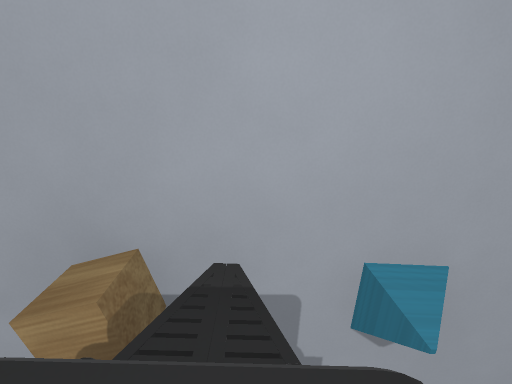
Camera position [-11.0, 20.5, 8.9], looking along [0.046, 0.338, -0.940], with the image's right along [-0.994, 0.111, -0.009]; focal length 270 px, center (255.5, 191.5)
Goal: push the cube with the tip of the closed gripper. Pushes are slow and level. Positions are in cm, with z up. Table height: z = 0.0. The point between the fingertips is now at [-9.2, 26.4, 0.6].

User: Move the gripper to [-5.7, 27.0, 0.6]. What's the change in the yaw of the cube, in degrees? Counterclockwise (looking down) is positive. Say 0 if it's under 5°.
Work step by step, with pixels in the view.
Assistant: The push goes from [226, 271] to [138, 291].
In the view, it goes mostly left.
The center of mass is at [101, 313]. Projected to the push's height, it's at [112, 297].
The push's line passes through the center of mass.
Pushing left, through the center of mass, slides it with almost no turn.
Answer: 0
